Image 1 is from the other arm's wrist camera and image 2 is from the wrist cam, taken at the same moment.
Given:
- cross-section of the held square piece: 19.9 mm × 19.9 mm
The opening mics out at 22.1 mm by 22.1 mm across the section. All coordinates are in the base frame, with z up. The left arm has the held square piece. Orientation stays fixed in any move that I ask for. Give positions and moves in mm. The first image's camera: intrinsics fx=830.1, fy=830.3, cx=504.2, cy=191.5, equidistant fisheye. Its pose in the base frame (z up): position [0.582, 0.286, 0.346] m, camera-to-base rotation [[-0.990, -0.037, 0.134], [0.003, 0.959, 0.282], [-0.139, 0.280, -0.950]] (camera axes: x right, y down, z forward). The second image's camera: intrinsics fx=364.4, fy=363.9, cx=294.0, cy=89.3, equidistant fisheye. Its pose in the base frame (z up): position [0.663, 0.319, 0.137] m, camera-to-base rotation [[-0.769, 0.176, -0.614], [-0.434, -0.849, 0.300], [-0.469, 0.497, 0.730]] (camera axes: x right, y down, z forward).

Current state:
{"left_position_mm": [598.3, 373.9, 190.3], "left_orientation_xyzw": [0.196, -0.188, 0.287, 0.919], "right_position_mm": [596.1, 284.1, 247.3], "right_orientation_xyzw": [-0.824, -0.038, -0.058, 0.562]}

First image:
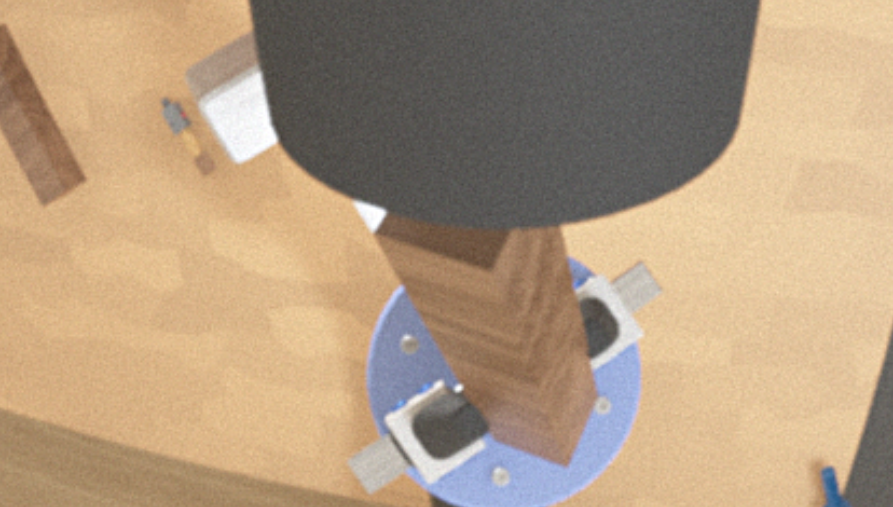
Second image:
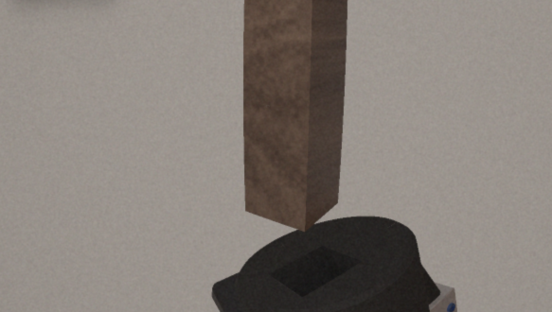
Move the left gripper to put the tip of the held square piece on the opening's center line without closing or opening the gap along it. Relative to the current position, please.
[-0.5, 0.0, -0.1]
